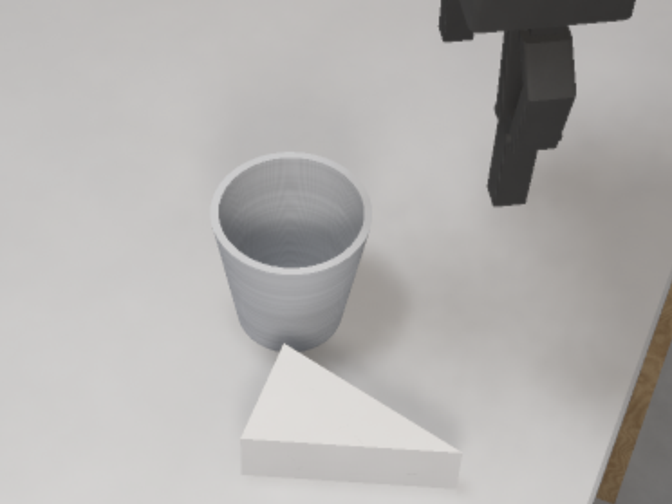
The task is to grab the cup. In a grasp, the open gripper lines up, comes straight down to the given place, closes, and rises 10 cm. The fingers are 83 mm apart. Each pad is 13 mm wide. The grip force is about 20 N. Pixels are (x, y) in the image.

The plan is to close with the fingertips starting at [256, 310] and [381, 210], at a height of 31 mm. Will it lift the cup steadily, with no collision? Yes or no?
No
